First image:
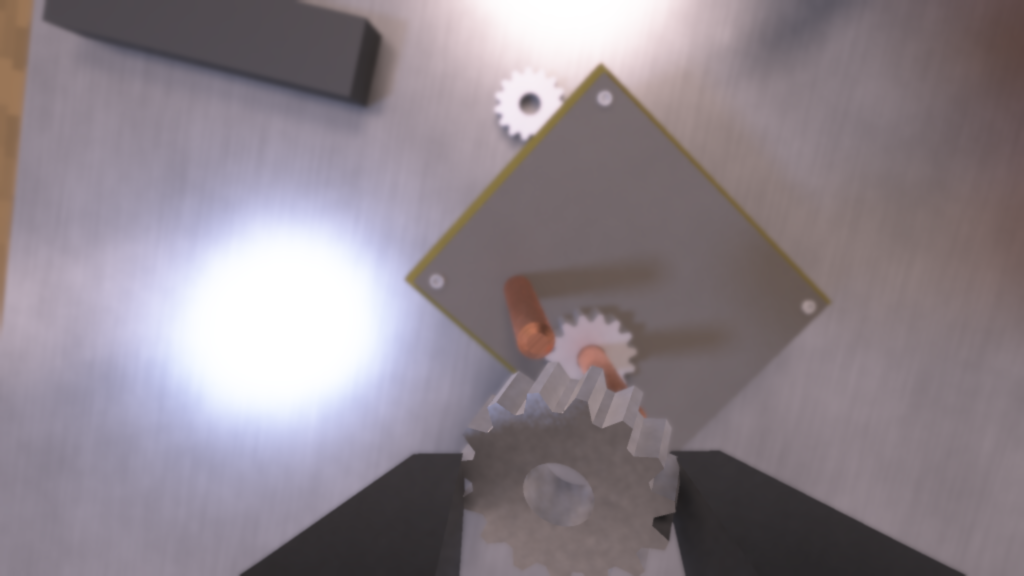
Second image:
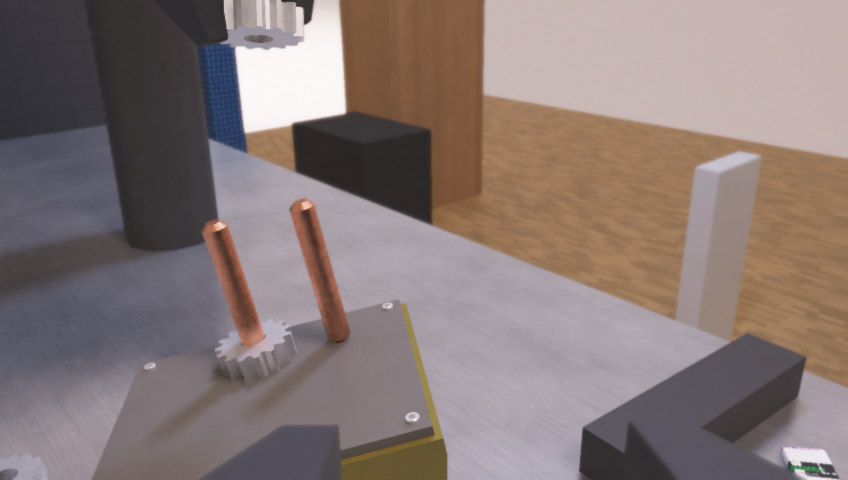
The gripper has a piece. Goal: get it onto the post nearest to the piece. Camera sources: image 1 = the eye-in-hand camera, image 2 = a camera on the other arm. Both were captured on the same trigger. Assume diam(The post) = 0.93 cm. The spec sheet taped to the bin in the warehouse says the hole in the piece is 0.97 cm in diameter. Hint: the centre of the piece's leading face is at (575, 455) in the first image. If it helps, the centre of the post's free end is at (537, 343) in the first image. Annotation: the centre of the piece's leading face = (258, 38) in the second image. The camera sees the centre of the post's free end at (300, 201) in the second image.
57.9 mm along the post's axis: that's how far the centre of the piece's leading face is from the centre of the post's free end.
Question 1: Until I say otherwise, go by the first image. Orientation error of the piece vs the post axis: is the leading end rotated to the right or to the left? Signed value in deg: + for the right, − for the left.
24
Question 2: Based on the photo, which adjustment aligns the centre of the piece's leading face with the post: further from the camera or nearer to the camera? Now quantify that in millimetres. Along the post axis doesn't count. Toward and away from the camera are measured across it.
further, 2.0 mm
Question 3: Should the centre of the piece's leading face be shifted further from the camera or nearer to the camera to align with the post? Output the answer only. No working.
further
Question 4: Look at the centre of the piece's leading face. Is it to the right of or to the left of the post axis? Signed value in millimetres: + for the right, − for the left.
-0.3
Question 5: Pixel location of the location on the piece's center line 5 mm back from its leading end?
(566, 475)
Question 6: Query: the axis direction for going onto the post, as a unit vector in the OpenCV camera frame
[-0.07, -0.23, 0.97]
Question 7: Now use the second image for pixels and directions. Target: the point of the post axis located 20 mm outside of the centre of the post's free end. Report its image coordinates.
(285, 148)
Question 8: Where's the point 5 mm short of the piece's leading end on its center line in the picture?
(258, 23)
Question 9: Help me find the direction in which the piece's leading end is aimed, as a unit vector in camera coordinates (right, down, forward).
[0.02, 1.00, 0.02]
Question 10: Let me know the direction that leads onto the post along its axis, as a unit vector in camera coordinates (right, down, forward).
[0.20, 0.90, 0.39]
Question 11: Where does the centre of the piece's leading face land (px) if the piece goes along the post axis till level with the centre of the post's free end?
(305, 200)
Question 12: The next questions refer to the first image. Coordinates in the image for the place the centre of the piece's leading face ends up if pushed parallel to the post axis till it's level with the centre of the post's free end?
(533, 336)
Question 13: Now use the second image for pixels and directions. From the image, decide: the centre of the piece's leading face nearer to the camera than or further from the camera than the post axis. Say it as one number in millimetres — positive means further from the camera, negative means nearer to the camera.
-0.8
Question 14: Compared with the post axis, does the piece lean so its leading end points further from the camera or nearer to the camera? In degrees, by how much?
nearer, 20 deg
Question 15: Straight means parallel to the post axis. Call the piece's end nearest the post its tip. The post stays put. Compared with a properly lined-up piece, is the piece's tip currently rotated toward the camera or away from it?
The tip is rotated 20° toward the camera.
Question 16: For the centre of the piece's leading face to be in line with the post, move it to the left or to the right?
left
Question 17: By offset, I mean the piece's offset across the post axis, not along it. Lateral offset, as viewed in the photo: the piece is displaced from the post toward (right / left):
Right
